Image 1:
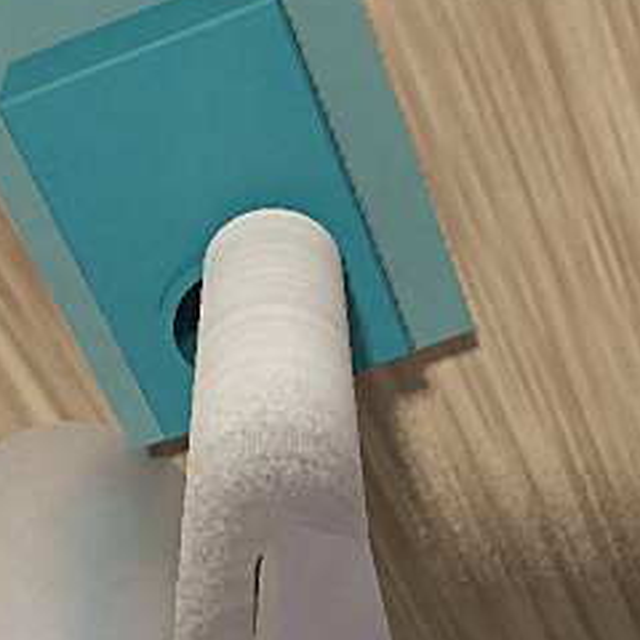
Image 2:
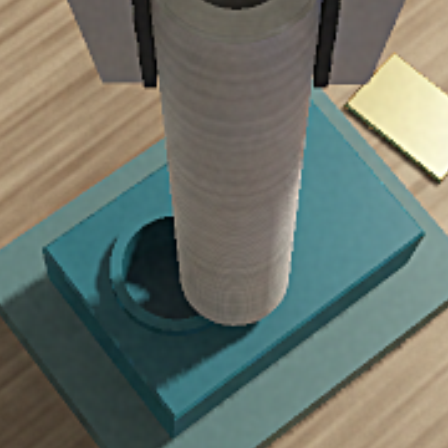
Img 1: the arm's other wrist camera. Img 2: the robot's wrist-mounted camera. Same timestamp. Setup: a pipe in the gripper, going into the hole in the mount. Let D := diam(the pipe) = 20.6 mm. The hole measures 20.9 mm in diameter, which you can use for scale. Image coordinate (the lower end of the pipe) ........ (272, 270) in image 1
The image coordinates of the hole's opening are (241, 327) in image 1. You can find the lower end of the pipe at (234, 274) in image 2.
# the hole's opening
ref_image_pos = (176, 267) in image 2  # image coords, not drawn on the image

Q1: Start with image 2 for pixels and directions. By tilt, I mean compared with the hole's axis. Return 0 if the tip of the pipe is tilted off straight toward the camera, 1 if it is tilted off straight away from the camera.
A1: 0
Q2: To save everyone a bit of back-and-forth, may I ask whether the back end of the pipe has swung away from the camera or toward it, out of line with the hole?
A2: Away
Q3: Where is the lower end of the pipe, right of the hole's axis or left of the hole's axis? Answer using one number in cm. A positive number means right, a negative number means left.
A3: 1.1
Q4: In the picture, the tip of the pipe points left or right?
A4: right
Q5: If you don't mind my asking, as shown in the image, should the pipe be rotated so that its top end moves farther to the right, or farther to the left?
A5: Its top end should move 4° farther to the right.
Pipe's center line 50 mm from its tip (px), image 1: (274, 484)
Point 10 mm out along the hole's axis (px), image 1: (244, 360)
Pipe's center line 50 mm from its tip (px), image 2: (235, 155)
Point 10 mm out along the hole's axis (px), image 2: (177, 249)
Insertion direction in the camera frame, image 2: [-0.06, 0.30, 0.95]
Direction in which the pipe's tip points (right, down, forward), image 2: [0.01, 0.34, 0.94]
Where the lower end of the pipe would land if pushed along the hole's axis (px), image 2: (234, 275)
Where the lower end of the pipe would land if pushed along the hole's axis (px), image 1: (272, 267)
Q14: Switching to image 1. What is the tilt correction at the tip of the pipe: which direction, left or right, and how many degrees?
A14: Left, 4°
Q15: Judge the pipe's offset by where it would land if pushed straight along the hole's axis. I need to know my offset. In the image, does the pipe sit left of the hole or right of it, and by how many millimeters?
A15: Right of it, 6 mm
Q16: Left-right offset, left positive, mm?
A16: -6 mm
